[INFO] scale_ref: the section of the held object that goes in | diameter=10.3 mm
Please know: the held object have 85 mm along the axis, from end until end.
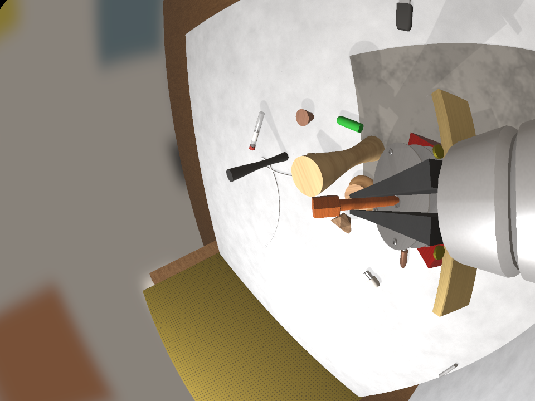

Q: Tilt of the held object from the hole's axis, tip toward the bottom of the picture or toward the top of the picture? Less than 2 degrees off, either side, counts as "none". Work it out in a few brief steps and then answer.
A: Tip at (397, 199)
50 mm back along its center line: (349, 204)
If it were straight, that would be at (351, 200)
The difference has a component of 3.9 px toward the bottom of the picture
At about 1.12 px/mm, that's 3.9 / 1.12 = 3.5 mm
Its back end leans asin(3.5 / 50) = 4° that way, so its tip points toward the top of the picture
=> up
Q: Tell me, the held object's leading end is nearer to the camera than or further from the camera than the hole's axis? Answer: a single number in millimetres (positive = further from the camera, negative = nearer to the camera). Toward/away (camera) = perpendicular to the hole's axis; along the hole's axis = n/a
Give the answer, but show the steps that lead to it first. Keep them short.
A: Tip at (397, 199), hole at (396, 201)
Gap along the axis ≈ 0.5 mm
Pushed straight in, it lands at (398, 199)
Its miss has a component of 1.5 px nearer to the camera
Scale that way ≈ 0.54 px/mm
Offset = 1.5 / 0.54 = 2.8 mm
=> -2.8
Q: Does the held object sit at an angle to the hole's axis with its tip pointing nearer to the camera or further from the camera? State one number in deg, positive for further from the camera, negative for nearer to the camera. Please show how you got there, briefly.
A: If it were straight, the held object would be seen about 57° from end-on
It's seen about 62° from end-on
Its back end leans 62 - 57 = 5° further from the camera, so its tip points nearer to the camera
=> -5
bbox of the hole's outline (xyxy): [394, 196, 399, 207]
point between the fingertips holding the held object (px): (351, 203)
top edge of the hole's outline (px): (396, 196)
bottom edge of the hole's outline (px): (396, 207)
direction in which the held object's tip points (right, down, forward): [0.99, -0.08, -0.12]
